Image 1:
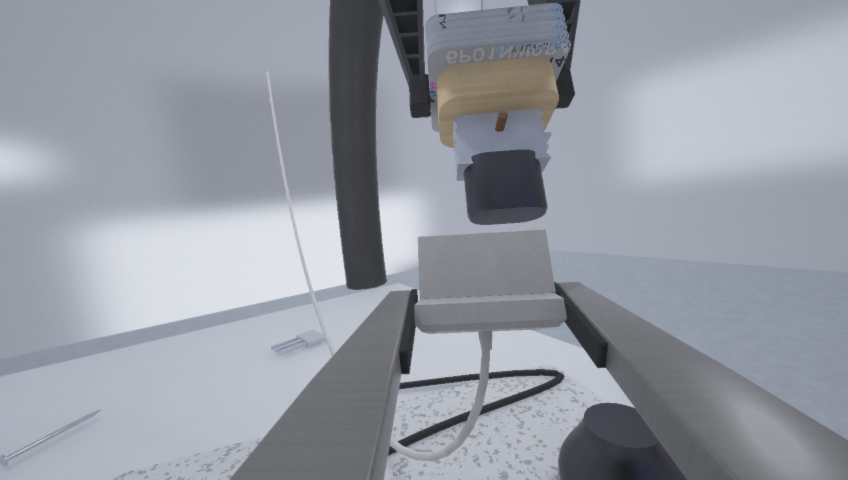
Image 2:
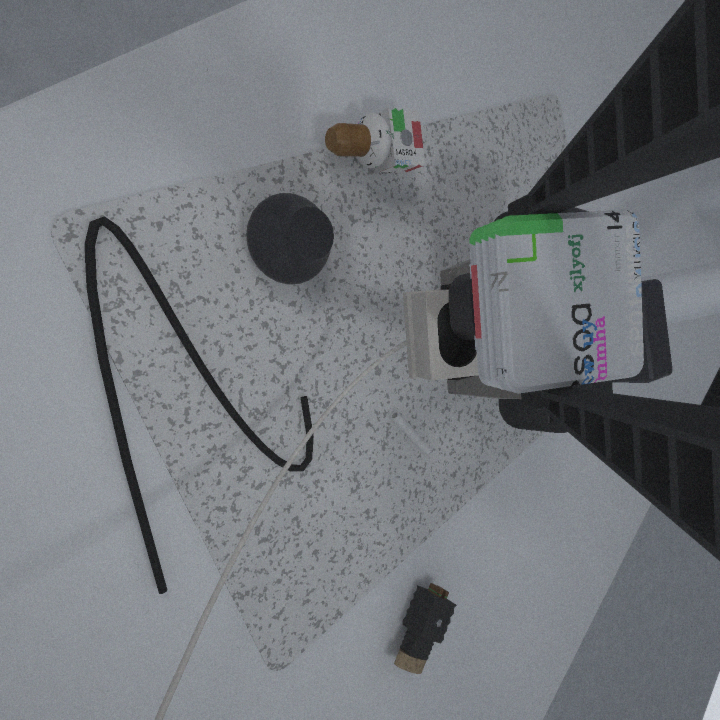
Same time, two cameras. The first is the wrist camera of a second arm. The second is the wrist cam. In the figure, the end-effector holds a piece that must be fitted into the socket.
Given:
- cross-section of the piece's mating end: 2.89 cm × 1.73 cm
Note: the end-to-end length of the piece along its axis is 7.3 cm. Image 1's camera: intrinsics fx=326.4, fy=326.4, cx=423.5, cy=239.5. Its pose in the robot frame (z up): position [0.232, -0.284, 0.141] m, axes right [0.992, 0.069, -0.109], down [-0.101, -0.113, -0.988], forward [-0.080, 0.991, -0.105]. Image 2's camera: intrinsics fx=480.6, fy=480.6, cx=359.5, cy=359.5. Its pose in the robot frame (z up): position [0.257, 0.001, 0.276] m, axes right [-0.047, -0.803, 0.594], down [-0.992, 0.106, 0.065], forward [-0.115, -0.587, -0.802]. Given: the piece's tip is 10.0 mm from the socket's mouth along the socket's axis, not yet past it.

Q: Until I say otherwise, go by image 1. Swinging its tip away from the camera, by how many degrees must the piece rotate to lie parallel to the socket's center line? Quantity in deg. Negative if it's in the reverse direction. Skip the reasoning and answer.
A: -1

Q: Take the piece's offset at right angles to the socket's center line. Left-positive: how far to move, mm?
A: 11.7 mm

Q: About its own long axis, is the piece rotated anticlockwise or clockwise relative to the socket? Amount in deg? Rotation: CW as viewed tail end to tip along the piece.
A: Anticlockwise, 1°
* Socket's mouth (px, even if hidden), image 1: (477, 244)
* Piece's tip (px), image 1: (507, 216)
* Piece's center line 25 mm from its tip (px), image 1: (499, 156)
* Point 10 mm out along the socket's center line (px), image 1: (475, 218)
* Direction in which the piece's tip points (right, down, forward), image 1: [0.05, 0.96, -0.29]
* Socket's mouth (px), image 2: (458, 333)
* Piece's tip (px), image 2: (466, 307)
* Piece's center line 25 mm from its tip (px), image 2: (495, 305)
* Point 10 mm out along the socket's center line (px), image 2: (467, 334)
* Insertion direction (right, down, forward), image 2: [-0.22, -0.07, 0.97]
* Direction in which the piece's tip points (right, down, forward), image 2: [-0.23, -0.08, 0.97]
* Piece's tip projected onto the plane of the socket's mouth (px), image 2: (457, 308)
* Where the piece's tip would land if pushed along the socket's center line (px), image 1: (510, 242)

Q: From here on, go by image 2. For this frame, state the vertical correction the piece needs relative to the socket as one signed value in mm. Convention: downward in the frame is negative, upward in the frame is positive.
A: -11.8 mm

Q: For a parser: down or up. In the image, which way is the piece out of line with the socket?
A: up
